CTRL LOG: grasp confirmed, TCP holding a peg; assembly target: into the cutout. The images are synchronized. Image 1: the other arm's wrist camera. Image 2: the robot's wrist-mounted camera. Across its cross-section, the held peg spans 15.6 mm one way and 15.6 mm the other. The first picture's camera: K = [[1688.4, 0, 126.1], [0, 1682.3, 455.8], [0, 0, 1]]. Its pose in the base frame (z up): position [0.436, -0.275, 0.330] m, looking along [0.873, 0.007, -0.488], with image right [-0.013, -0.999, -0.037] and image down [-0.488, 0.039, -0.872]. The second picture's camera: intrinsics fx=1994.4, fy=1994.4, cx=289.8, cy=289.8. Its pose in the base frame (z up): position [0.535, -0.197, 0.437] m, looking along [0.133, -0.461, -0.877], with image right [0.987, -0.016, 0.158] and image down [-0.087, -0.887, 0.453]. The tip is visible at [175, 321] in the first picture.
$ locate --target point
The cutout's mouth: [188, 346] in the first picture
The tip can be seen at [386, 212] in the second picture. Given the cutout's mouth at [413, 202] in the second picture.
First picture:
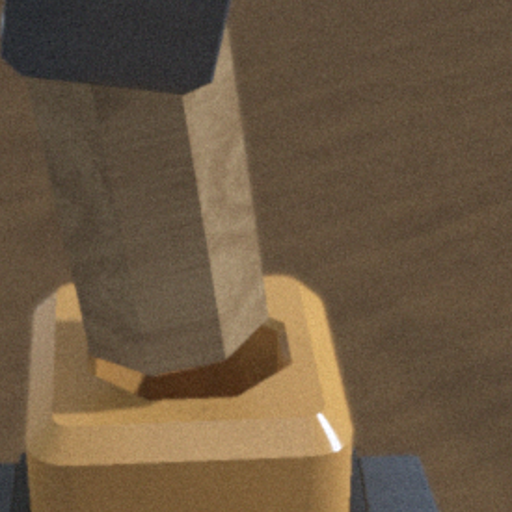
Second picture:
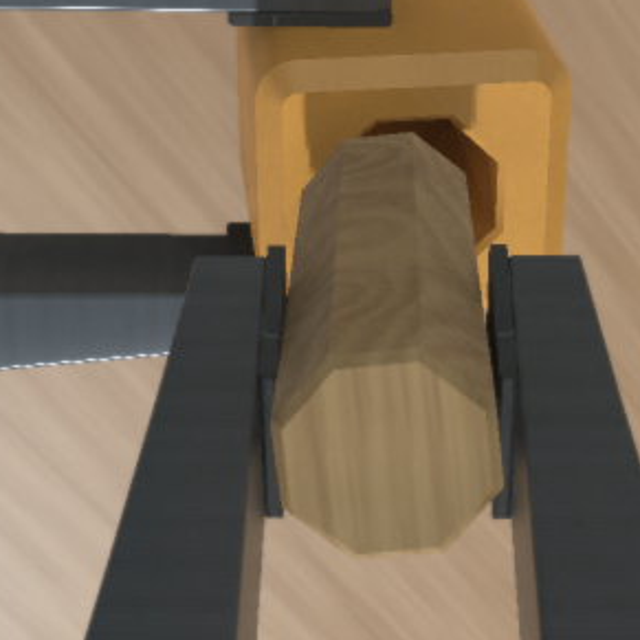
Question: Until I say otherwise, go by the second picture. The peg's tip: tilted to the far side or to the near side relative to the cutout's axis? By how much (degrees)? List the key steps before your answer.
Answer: Tip at [386, 212]
50 mm back along its center line: [387, 421]
If it were straight, that would be at [474, 500]
The difference has a component of 94.9 px to the near side
At about 11.53 px/mm, that's 94.9 / 11.53 = 8.2 mm
Its tail end leans asin(8.2 / 50) = 9° that way, so its tip points to the far side
Answer: 9 degrees to the far side
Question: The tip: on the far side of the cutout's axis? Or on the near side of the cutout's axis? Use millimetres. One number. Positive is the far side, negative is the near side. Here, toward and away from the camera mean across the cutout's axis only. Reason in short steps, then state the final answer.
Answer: The second picture: tip at [386, 212], cutout at [413, 202]
The first picture: tip at [175, 321], cutout at [188, 346]
Let g be the gap along the axis, d the offset away from the second picture's camera, and s the offset to the right in the second picture
s ≈ -2.7 mm
In the second picture it looks 0.1 mm out along the axis: 0.44 g + 0.9 d + 0.01 s = 0.1
In the first picture it looks 2.2 mm out along the axis: 0.87 g + 0.16 d + 0.47 s = 2.2
Solving: g = 4.4 mm, d = -2.0 mm
Answer: -2.0
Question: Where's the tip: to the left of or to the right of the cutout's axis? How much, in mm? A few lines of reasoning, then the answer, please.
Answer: Tip at [386, 212], cutout at [413, 202]
Gap along the axis ≈ 4.4 mm
Pushed straight in, it lands at [381, 193]
Its miss has a component of 27.7 px left
Scale that way ≈ 10.25 px/mm
Offset = 27.7 / 10.25 = 2.7 mm
Answer: 2.7 mm left
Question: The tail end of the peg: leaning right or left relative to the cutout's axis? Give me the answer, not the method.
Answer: Left
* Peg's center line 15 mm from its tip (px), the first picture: [147, 176]
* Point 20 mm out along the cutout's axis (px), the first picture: [184, 139]
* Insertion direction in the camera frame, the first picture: [0.04, 0.83, 0.55]
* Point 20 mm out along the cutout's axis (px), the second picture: [444, 296]
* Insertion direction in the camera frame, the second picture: [-0.09, -0.46, 0.88]
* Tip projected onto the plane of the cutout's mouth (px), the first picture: [176, 365]
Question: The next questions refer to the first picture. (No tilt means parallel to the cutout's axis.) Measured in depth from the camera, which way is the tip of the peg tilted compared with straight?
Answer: Away from the camera
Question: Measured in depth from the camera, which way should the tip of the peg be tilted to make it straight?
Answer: Toward the camera
